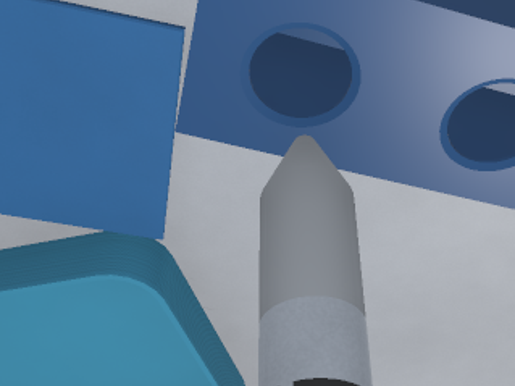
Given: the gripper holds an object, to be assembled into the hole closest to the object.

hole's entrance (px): (300, 78)
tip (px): (304, 143)
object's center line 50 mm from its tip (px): (312, 310)
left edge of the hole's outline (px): (248, 76)
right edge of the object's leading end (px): (315, 143)
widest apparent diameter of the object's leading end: 22 px
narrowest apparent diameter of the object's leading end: 16 px
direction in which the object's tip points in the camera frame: [-0.05, -0.81, 0.59]
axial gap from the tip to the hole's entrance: 3.4 mm
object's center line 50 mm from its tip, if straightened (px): (300, 300)
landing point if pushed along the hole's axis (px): (304, 135)
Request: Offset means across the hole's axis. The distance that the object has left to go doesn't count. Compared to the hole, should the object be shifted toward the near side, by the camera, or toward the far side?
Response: Toward the near side, 16.3 mm.
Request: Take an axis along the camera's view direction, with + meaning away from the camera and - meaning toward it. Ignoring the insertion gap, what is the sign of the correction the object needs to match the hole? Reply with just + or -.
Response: -
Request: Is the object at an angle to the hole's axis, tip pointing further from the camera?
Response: no
